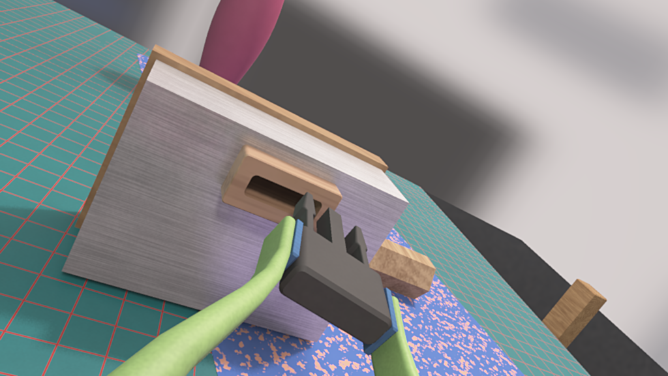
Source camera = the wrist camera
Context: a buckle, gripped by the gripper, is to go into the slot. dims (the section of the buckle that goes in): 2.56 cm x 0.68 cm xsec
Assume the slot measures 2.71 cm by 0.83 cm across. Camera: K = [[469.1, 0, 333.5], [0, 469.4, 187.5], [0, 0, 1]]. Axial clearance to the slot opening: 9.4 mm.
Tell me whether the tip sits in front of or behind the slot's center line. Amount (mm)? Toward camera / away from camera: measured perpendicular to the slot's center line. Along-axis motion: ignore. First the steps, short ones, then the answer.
Tip at (328, 217), slot at (284, 199)
Gap along the axis ≈ 9.4 mm
Pushed straight in, it lands at (322, 204)
Its miss has a component of 19.8 px away from the viewer
Scale that way ≈ 2.53 px/mm
Offset = 19.8 / 2.53 = 7.8 mm
=> 7.8 mm behind
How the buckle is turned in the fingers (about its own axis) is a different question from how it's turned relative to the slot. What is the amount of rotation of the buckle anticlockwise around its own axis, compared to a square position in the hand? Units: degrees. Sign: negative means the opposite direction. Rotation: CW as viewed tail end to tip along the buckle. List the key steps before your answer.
Across its tip, its midline runs from (300, 199) to (355, 236)
Square in the fingers, that would run from (302, 197) to (354, 237)
So it's rolled about 3° anticlockwise
=> 3
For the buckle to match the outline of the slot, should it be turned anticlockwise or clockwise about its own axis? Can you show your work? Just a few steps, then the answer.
Across its tip, its midline runs from (300, 199) to (355, 236)
Matched to the slot, that would run from (298, 202) to (357, 232)
So it's rolled about 8° clockwise
=> Anticlockwise
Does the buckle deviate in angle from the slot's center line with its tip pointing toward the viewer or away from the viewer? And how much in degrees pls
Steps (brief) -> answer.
Tip at (328, 217)
30 mm back along its center line: (333, 268)
If it were straight, that would be at (353, 270)
The difference has a component of 8.6 px toward the viewer
At about 2.89 px/mm, that's 8.6 / 2.89 = 3.0 mm
Its tail end leans asin(3.0 / 30) = 6° that way, so its tip points away from the viewer
=> 6° away
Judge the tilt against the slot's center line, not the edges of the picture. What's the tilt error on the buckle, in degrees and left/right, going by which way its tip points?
10° right
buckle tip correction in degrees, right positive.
-10
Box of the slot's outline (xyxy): [242, 173, 323, 222]
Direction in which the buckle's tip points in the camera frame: [-0.05, -0.40, 0.92]
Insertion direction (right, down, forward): [-0.24, -0.43, 0.87]
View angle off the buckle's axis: 27°
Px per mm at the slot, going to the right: 3.0
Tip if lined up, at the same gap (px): (288, 212)
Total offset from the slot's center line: 13.8 mm
